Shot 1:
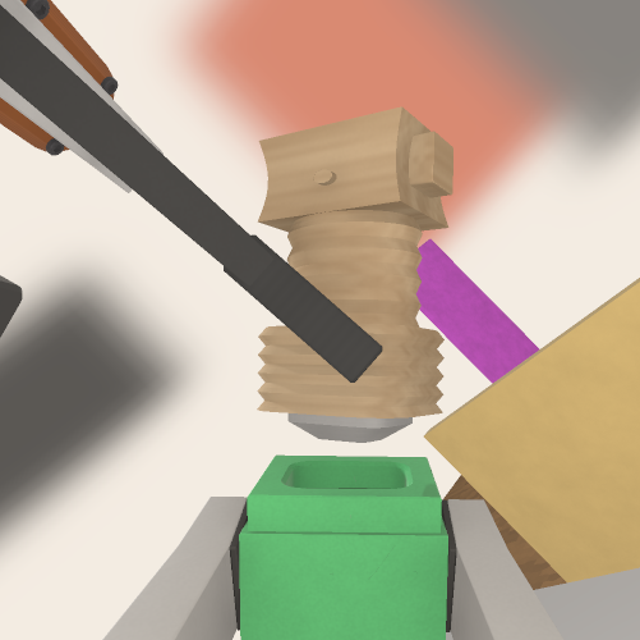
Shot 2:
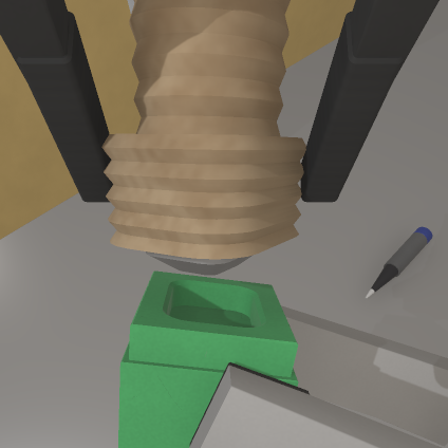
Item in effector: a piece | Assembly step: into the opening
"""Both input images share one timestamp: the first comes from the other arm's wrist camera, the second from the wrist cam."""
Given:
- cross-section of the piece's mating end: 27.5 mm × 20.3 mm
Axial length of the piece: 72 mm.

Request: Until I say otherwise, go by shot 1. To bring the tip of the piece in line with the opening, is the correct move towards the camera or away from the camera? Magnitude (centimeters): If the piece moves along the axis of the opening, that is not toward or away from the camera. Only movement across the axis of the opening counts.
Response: 0.2 cm towards
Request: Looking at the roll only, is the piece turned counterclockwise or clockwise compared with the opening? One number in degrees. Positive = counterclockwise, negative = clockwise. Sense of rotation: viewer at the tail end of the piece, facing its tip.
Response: -31
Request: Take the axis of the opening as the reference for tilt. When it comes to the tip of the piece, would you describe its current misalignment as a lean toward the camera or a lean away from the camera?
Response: Toward
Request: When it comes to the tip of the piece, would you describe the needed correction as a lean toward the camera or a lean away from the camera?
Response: Away
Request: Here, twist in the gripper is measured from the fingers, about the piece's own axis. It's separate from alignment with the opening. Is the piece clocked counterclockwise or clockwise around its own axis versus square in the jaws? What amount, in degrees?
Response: 31 degrees clockwise
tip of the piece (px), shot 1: [350, 438]
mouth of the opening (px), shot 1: [348, 473]
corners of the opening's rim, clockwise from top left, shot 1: [295, 461], [405, 462], [410, 488], [282, 486]
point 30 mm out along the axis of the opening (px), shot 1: [349, 350]
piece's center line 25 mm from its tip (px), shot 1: [352, 336]
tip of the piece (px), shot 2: [209, 266]
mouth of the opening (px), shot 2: [214, 300]
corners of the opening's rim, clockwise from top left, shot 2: [174, 279], [252, 288], [264, 328], [164, 316]
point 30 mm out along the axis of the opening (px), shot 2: [232, 165]
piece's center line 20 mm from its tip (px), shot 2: [210, 172]
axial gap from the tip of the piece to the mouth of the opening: 0.8 cm
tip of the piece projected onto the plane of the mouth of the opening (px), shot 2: [205, 299]
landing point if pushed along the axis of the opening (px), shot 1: [349, 471]
